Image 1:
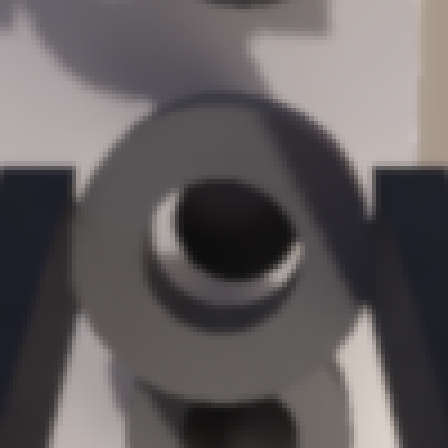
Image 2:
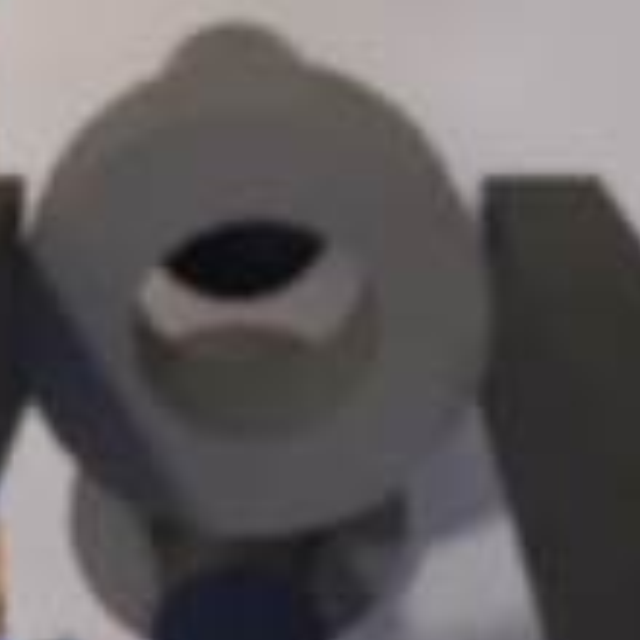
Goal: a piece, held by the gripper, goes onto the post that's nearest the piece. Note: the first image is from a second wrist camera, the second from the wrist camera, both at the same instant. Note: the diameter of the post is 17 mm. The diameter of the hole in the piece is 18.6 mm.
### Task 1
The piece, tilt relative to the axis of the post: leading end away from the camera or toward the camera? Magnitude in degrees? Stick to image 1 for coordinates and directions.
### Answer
Away, 4°
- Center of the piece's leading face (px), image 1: (227, 233)
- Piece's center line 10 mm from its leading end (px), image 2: (254, 317)
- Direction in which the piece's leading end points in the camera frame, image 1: [0.06, -0.24, 0.97]

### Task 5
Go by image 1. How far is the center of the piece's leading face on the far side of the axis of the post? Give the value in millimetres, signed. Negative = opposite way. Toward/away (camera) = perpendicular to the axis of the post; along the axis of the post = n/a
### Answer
-1.3
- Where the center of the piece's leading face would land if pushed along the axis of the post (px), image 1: (229, 211)
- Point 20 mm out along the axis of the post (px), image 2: (237, 292)

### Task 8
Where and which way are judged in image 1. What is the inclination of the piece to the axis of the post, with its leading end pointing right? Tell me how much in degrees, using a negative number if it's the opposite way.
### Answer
2
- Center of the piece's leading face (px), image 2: (248, 264)
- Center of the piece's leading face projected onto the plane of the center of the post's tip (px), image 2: (247, 225)
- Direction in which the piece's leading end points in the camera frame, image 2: [-0.06, -0.30, 0.95]

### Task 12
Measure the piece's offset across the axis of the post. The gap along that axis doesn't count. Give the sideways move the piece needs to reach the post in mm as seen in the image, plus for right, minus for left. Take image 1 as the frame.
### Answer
+1.1 mm
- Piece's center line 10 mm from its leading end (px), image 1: (222, 251)
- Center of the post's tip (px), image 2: (236, 210)
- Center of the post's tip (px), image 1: (237, 221)
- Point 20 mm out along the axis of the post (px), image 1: (233, 269)
